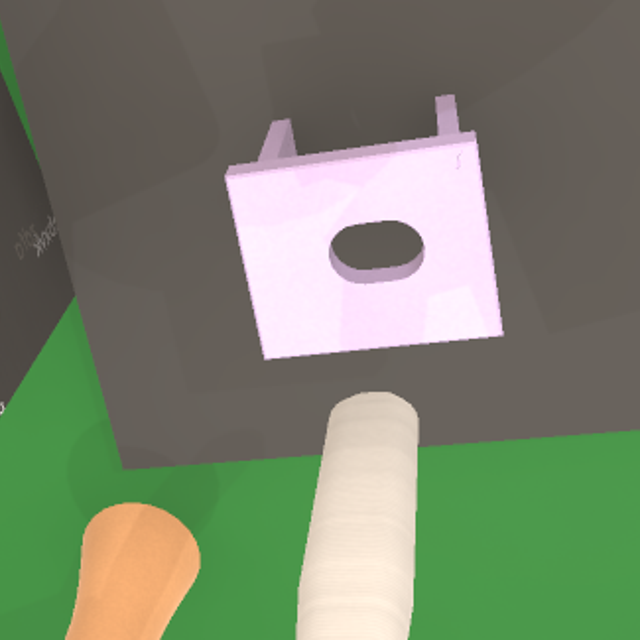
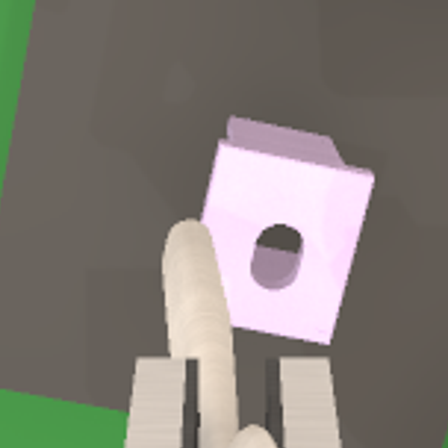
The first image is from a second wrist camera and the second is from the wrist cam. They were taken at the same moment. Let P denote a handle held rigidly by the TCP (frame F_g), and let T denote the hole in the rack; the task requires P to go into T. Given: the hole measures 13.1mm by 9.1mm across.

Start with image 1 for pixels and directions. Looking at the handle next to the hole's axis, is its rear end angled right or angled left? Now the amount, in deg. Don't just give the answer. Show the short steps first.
Leading end at [375, 407]
30 mm back along its center line: [360, 545]
If it were straight, that would be at [367, 558]
The difference has a component of 7.7 px left
At about 9.34 px/mm, that's 7.7 / 9.34 = 0.8 mm
Its rear end leans asin(0.8 / 30) = 2° that way, so its leading end points right
Answer: left, 2°

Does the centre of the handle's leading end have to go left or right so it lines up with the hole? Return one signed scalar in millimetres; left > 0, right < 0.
1.0

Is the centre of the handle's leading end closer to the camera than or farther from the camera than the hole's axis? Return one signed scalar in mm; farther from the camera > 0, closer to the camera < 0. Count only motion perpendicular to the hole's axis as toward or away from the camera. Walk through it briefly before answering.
Image 1: leading end at [375, 407], hole at [376, 252]
Image 2: leading end at [185, 244], hole at [277, 257]
Let g be the gap along the axis, d the offset away from image 1's camera, and s the offset to the right in image 1
s ≈ 1.0 mm
In image 1 it looks 20.7 mm out along the axis: 0.42 g + 0.91 d - 0.01 s = 20.7
In image 2 it looks -5.6 mm out along the axis: 0.36 g - 0.56 d + 0.75 s = -5.6
Solving: g = 10.3 mm, d = 18.0 mm
Answer: 18.0

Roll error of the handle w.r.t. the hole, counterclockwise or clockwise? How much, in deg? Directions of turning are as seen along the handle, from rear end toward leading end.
clockwise, 1°

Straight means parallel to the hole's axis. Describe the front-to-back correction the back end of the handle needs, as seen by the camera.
Leaning away from the camera

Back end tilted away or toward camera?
toward
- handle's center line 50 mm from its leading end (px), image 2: [206, 372]
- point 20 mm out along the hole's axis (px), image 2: [286, 299]
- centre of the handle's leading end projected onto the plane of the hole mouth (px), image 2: [186, 224]
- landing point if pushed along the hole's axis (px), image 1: [377, 367]
